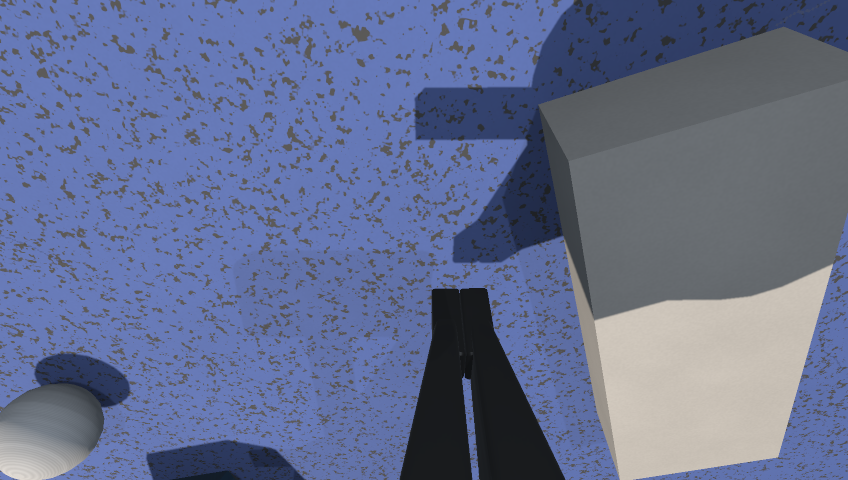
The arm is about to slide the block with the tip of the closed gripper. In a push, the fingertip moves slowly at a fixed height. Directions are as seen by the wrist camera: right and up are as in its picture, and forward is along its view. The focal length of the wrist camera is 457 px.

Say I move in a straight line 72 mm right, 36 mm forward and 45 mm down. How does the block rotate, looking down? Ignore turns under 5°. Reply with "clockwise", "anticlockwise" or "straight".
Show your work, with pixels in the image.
The push goes from (458, 300) to (654, 414).
In the image, it goes mostly right.
The center of mass is at (680, 314).
The push's line passes below the center of mass.
Pushing right, below the center of mass, turns it counterclockwise.
Answer: anticlockwise

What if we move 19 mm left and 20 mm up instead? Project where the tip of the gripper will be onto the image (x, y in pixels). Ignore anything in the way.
(389, 228)
